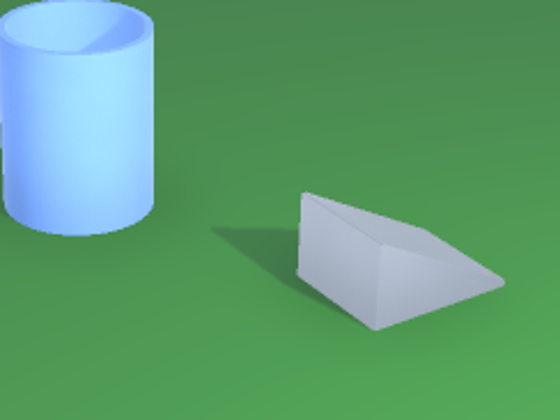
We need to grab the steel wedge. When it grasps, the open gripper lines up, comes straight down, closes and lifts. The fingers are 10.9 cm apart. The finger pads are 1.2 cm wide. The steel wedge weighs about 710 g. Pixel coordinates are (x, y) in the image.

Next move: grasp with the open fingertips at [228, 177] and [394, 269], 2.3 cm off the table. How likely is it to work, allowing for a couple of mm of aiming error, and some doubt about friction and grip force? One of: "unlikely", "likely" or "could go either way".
unlikely
